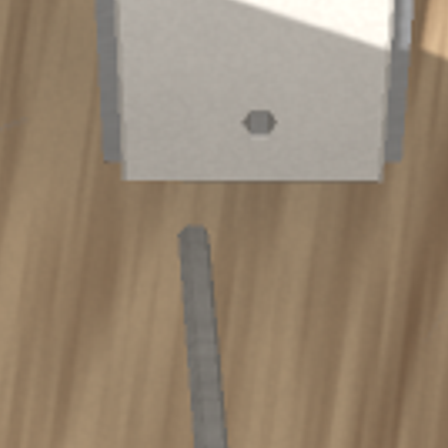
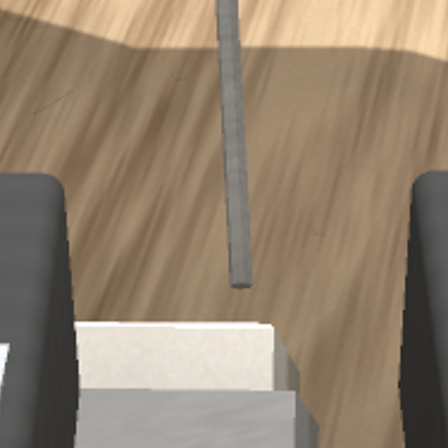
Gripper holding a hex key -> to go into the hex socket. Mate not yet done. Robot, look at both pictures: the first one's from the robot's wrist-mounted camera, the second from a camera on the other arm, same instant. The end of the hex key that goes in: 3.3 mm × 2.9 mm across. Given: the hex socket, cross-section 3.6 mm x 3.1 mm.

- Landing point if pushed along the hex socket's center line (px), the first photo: [195, 169]
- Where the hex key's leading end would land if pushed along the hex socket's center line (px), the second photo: [240, 366]
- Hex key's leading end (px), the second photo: [241, 286]
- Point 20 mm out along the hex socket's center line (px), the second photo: [188, 212]
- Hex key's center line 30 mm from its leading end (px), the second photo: [230, 81]

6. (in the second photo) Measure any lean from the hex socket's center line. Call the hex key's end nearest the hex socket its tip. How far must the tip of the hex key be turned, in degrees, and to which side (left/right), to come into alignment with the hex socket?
4 degrees, left

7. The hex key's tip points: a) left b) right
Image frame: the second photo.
b

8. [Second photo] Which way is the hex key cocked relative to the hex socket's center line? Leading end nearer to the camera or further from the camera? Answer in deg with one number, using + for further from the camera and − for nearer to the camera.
-8

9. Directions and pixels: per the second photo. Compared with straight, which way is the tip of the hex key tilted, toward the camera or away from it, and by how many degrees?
Toward the camera, 8°
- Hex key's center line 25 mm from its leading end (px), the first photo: [209, 420]
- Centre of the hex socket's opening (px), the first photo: [259, 124]

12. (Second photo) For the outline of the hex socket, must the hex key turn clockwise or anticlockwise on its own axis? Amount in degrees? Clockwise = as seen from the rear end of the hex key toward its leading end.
Hard to tell from this view: probably between 14° clockwise and 16° anticlockwise. A closer look or another angle would help.

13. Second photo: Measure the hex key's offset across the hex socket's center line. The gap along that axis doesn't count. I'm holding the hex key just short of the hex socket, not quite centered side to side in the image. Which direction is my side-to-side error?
Rightward.

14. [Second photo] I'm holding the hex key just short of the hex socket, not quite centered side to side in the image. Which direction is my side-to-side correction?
Leftward.
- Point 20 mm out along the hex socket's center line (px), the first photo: [260, 244]

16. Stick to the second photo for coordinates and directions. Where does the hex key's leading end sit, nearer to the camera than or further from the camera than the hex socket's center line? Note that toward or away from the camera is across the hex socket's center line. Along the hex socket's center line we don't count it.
Further

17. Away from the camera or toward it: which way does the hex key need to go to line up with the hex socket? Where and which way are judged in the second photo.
toward
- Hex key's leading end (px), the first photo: [193, 233]
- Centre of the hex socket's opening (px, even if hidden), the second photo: [184, 361]

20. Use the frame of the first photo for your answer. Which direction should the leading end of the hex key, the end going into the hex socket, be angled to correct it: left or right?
right

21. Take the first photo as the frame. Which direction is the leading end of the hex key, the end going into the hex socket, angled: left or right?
left
